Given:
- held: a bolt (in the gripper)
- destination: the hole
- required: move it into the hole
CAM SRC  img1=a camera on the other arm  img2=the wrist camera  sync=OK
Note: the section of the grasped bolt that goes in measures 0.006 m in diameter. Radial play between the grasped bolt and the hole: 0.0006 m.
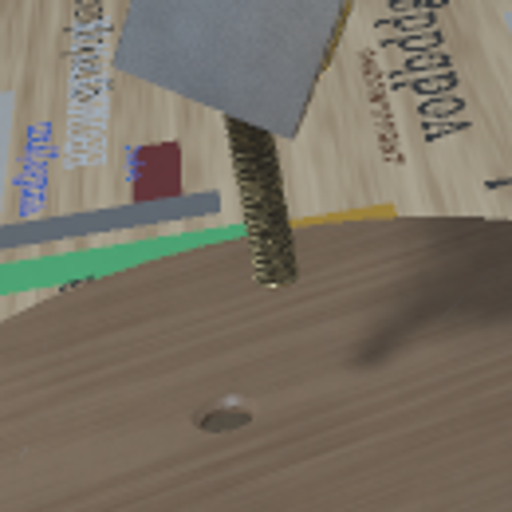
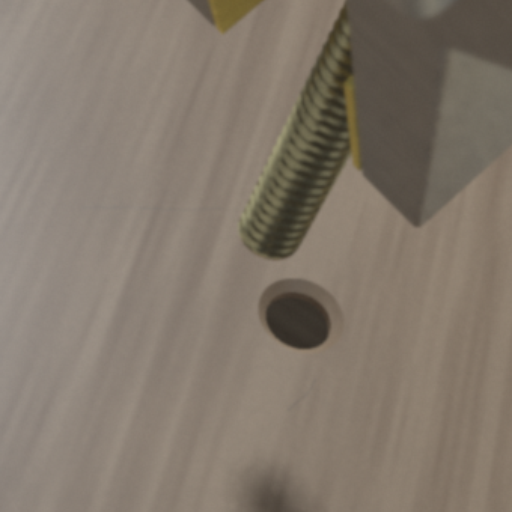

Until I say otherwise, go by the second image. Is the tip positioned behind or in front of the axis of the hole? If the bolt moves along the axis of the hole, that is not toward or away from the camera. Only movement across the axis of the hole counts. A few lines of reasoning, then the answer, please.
The second image: tip at [268, 234], hole at [301, 315]
The first image: tip at [277, 279], hole at [225, 413]
Let g be the gap along the axis, d the offset away from the second image's camera, and s the offset to the right in the second image
s ≈ -6.2 mm
In the second image it looks 5.0 mm out along the axis: 0.61 g + 0.79 d + 0.03 s = 5.0
In the first image it looks 15.6 mm out along the axis: 0.87 g - 0.05 d + 0.49 s = 15.6
Solving: g = 20.9 mm, d = -9.6 mm
Final answer: In front

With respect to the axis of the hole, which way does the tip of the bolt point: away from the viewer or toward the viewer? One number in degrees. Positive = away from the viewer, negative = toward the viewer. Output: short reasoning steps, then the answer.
If it were straight, the bolt would be seen about 40° from end-on
It's seen about 39° from end-on
Its top leans 40 - 39 = 1° toward the viewer, so its tip points away from the viewer
Final answer: 1

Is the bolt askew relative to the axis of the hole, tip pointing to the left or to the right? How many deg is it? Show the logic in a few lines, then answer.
Tip at [268, 234]
20 mm back along its center line: [343, 91]
If it were straight, that would be at [337, 84]
The difference has a component of 7.9 px to the right
At about 12.84 px/mm, that's 7.9 / 12.84 = 0.6 mm
Its top leans asin(0.6 / 20) = 2° that way, so its tip points to the left
Final answer: Left, 2°

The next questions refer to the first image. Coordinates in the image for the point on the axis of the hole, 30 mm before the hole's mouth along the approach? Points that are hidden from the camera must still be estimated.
[180, 216]

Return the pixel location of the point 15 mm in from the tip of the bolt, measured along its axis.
[257, 173]

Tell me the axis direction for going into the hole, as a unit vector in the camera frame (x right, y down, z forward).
[0.09, 0.84, 0.54]

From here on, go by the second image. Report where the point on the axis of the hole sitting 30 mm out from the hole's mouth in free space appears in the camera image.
[398, 130]

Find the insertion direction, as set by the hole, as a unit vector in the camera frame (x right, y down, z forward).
[-0.34, 0.56, 0.75]

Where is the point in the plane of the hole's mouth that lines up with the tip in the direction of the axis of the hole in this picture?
[211, 358]

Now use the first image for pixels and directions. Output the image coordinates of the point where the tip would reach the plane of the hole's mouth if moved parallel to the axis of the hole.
[305, 416]

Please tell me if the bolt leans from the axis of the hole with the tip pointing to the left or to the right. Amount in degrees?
Left, 1°
